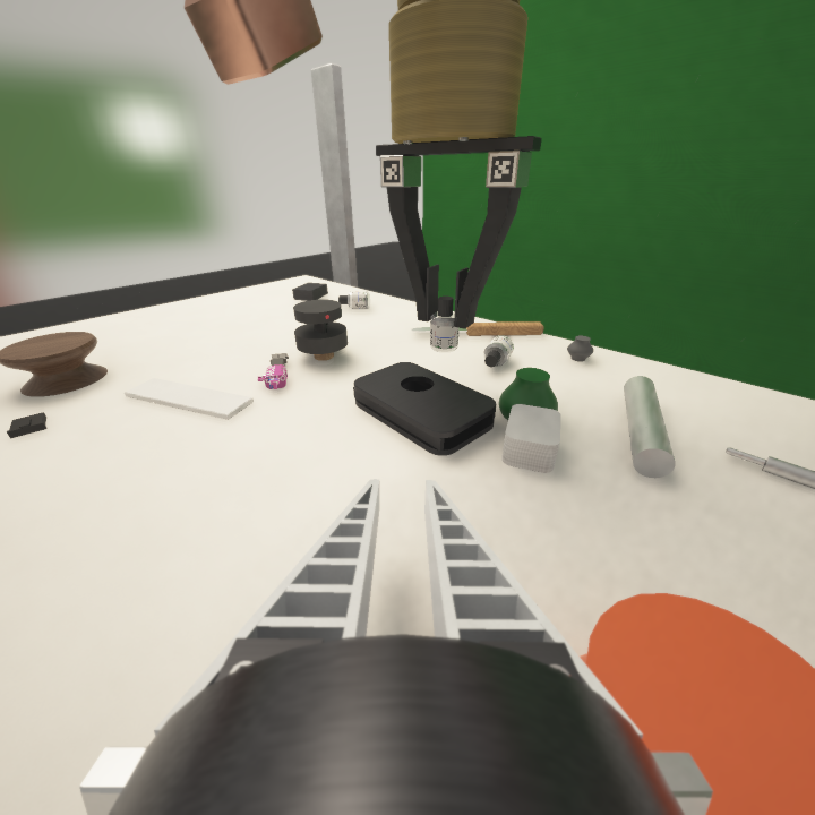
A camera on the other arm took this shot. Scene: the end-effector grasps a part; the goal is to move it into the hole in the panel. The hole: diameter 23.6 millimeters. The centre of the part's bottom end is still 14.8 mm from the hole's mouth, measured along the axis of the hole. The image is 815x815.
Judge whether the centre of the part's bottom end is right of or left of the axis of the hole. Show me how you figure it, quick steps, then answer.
Lower end at x=443, y=348, hole at x=417, y=383
Gap along the axis ≈ 14.8 mm
Pushed straight in, it lands at x=443, y=366
Its miss has a component of 25.6 px right
Scale that way ≈ 1.36 px/mm
Offset = 25.6 / 1.36 = 18.8 mm
Final answer: Right
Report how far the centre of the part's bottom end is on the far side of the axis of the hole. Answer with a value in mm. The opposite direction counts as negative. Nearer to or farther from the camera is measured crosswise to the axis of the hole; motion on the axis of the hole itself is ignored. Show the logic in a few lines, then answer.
Lower end at x=443, y=348, hole at x=417, y=383
Gap along the axis ≈ 14.8 mm
Pushed straight in, it lands at x=443, y=366
Its miss has a component of 17.5 px farther from the camera
Scale that way ≈ 0.6 px/mm
Offset = 17.5 / 0.6 = 29.2 mm
Final answer: 29.2
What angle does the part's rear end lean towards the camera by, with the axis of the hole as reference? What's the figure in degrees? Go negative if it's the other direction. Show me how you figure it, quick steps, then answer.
If it were straight, the part would be seen about 68° from end-on
It's seen about 68° from end-on
Its rear end leans 68 - 68 = 0°
Final answer: 0
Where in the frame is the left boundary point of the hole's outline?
x=400, y=383
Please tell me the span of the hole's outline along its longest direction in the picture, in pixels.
33
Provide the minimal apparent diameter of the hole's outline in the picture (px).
15
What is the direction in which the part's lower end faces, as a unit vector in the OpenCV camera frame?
[0.01, 0.86, 0.51]
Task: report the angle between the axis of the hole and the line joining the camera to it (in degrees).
63
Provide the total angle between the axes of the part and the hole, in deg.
0
